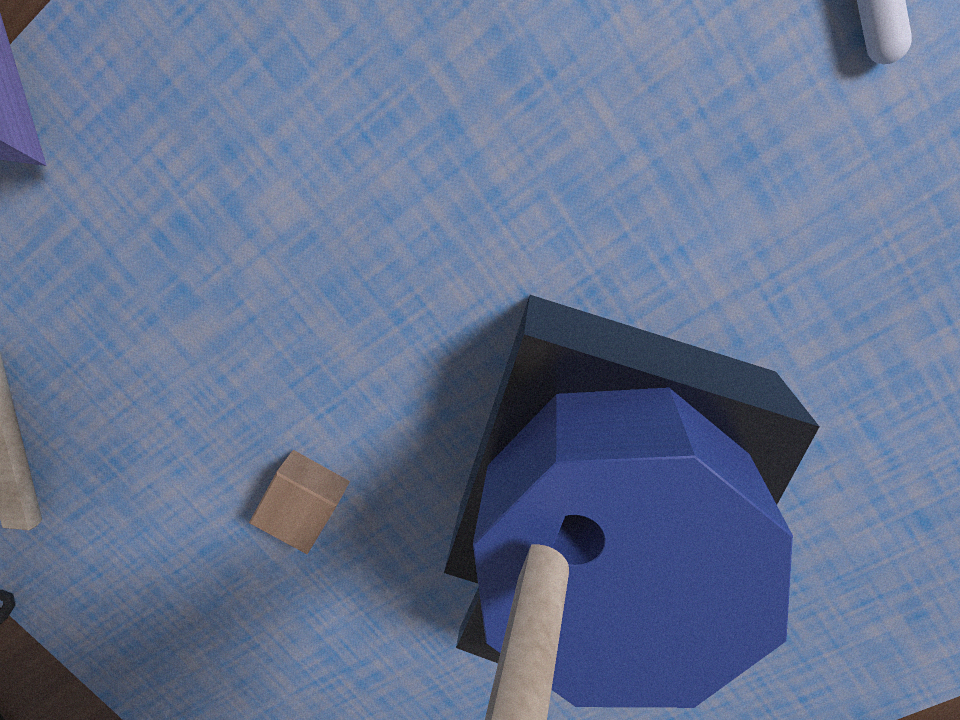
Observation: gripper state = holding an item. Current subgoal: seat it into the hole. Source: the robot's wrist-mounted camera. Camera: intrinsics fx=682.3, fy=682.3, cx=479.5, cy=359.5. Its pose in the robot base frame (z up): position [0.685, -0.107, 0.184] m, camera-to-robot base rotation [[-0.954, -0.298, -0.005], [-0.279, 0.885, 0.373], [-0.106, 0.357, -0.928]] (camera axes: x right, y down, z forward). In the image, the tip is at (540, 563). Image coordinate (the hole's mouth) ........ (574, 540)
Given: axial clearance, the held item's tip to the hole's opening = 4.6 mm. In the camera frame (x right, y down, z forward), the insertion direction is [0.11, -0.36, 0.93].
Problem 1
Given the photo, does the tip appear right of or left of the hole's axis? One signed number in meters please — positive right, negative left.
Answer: -0.0066

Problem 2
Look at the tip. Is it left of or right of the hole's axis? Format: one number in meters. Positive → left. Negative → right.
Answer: 0.0066

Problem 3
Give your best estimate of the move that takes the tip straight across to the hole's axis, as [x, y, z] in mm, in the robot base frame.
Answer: [-5.5, -4.4, 0.0]
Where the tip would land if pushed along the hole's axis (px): (541, 549)

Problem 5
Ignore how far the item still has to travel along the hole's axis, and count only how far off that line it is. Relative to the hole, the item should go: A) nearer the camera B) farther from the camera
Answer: A

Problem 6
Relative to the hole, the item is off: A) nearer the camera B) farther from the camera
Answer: B

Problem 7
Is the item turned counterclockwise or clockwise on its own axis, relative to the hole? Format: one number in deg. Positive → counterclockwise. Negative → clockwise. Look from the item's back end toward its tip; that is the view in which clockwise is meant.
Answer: 1.0
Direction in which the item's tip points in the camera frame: [0.22, -0.45, 0.86]

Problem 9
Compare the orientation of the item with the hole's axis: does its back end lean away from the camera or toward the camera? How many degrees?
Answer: Away, 6.2 degrees
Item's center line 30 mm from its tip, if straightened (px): (536, 685)
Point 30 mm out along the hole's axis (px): (578, 653)
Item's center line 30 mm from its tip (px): (513, 697)

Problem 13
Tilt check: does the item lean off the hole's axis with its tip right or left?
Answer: Right

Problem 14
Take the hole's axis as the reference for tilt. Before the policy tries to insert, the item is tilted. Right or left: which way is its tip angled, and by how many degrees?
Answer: Right, 7.0 degrees

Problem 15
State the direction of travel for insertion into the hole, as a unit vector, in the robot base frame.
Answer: [0.00, 0.00, -1.00]

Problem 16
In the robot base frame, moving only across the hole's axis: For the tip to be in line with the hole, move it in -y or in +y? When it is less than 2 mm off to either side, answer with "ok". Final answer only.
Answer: -y
